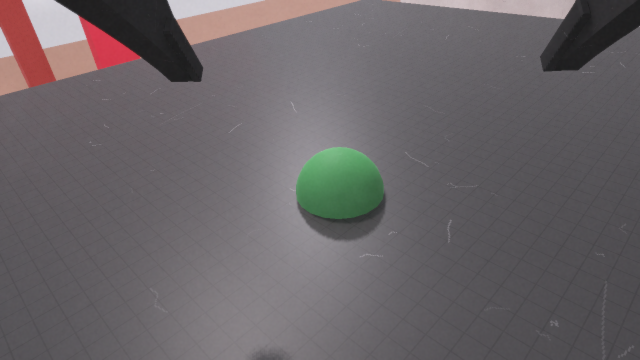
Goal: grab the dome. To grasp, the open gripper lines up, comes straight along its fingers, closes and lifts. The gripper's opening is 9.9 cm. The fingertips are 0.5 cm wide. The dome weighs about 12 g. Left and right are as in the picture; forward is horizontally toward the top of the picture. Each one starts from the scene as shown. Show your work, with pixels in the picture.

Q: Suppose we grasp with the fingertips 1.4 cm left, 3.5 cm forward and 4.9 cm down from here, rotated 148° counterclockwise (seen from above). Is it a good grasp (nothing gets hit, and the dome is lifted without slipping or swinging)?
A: Open fingertips: [244, 130] and [433, 190]
Their height above the table: 2.4 cm
Way in: clear.
Between the pads: nothing. They close 0.3 cm to the side of it.
Answer: No

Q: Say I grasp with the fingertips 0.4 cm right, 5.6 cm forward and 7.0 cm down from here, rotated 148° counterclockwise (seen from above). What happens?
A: Open fingertips: [286, 145] and [457, 200]
Their height above the table: 0.3 cm
Way in: clear.
The fingers overlap it by 0.6 cm from their tips.
They meet a corner or a slope.
That's too steep for friction to hold.
Answer: It slips out as the fingers close.

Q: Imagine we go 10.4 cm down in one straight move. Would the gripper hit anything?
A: Path of the gripper's tip: [365, 70] to [364, 305]
Height above the table: 7.3 cm to -3.2 cm
After 7.2 cm, a finger hits the table at [501, 256].
Answer: Yes.
